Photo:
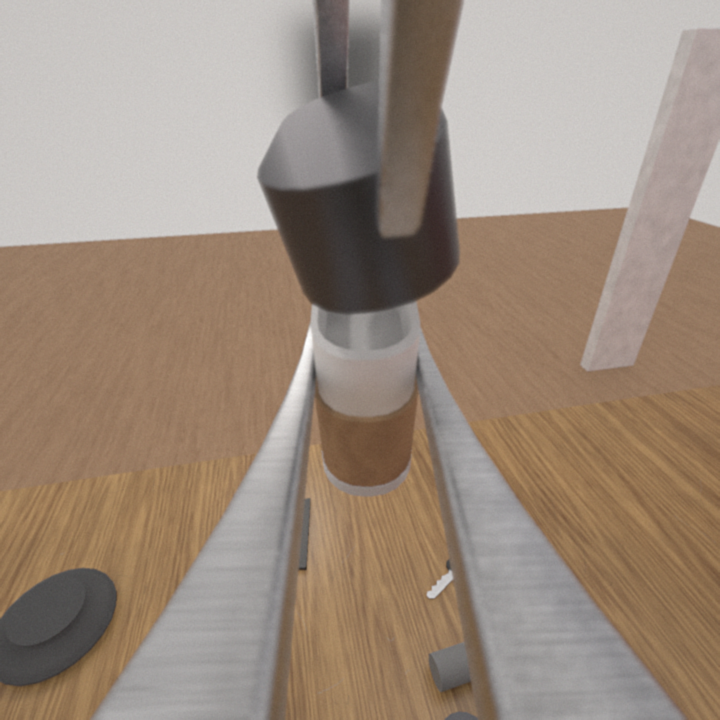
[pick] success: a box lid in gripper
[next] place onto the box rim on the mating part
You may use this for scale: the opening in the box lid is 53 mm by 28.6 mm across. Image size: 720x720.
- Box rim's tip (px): (363, 291)
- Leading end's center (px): (378, 235)
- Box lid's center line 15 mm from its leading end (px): (363, 170)
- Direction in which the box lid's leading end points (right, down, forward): [0.24, 0.71, 0.66]
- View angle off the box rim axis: 53°
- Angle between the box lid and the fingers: 15°
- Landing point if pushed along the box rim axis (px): (377, 302)
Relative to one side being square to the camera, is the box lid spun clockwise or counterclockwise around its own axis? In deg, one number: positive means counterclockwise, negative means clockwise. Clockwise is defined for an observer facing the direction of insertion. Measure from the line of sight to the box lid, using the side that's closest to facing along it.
-6
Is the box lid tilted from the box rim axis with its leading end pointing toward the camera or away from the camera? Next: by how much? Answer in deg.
Toward, 2°
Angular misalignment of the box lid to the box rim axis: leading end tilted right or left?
Right
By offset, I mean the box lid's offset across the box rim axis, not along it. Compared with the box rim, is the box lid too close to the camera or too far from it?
Too close
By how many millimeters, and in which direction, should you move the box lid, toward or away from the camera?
4.8 mm away from the camera
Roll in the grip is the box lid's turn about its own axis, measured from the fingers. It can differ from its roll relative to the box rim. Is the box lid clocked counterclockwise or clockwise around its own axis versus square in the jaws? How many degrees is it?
Clockwise, 13°
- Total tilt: 13°
